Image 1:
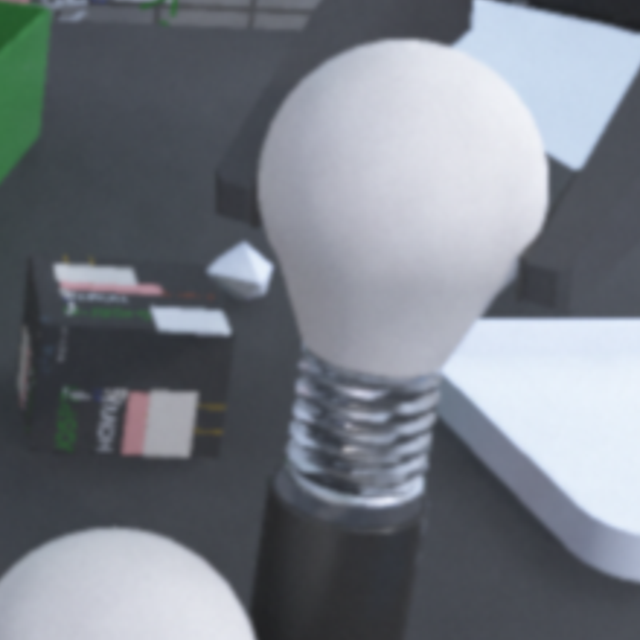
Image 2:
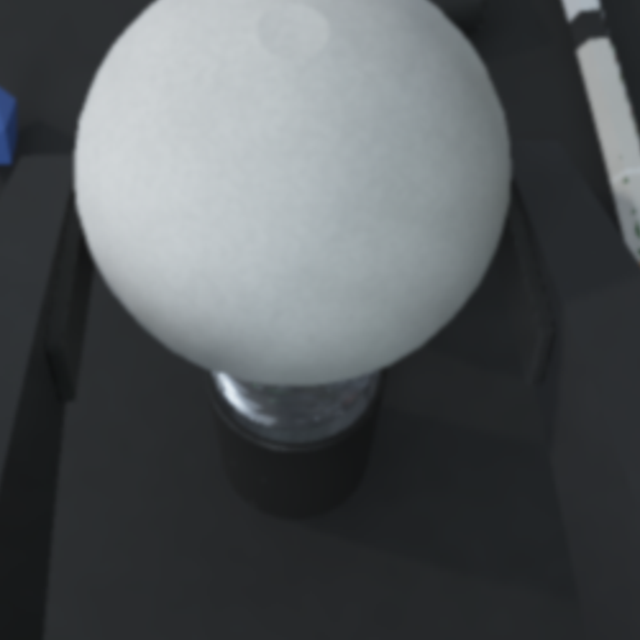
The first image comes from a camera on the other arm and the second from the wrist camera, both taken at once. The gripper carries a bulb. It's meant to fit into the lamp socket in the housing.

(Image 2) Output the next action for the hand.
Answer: It's lined up and straight, so slide it straight in.
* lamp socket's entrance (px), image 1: x=348, y=491
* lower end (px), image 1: x=353, y=478
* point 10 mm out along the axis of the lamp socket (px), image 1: x=356, y=441
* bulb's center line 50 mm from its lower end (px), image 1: x=396, y=218
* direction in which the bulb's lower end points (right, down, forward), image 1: [-0.13, 0.94, 0.32]
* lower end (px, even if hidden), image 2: x=292, y=358
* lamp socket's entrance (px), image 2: x=295, y=365
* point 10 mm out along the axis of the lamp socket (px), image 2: x=295, y=341
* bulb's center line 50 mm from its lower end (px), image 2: x=292, y=197
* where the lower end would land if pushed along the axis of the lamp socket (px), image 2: x=292, y=365
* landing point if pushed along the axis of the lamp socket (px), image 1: x=350, y=491
